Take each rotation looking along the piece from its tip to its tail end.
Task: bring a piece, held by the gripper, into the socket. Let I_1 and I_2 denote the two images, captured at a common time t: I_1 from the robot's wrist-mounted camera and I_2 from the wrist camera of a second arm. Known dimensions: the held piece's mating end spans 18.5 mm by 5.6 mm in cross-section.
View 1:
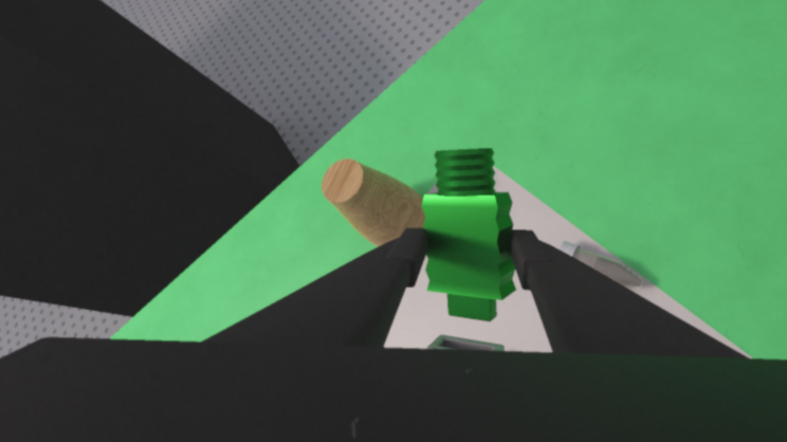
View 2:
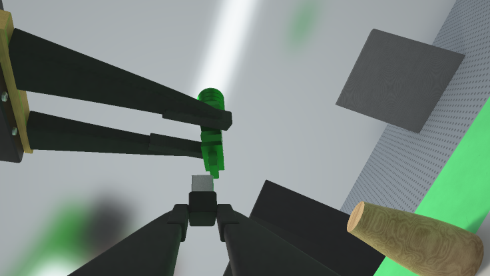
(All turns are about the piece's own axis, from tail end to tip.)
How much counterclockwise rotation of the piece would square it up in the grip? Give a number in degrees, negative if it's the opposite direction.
-28
